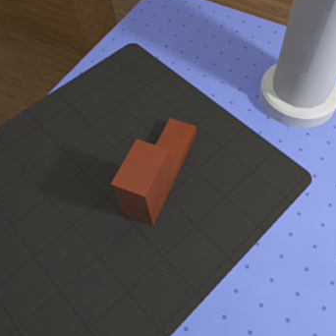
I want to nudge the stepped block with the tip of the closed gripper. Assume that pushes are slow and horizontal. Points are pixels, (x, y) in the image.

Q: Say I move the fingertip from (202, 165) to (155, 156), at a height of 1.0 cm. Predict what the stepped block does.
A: It slides, and turns counterclockwise by about 30° (seen from above).
